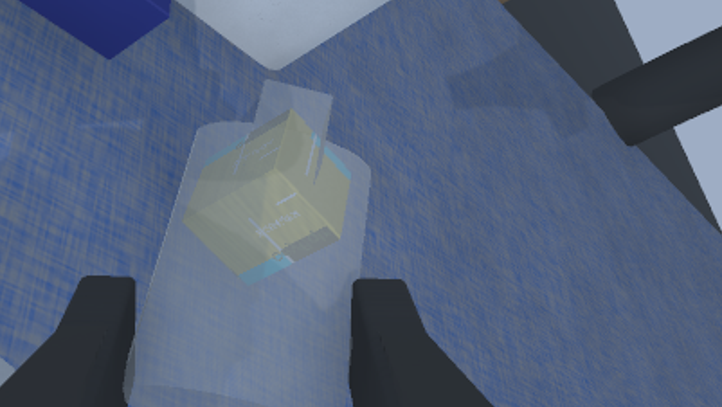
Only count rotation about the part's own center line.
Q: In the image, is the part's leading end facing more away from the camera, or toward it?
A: Away
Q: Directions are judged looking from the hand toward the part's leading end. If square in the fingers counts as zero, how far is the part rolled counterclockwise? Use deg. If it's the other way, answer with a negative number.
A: -8
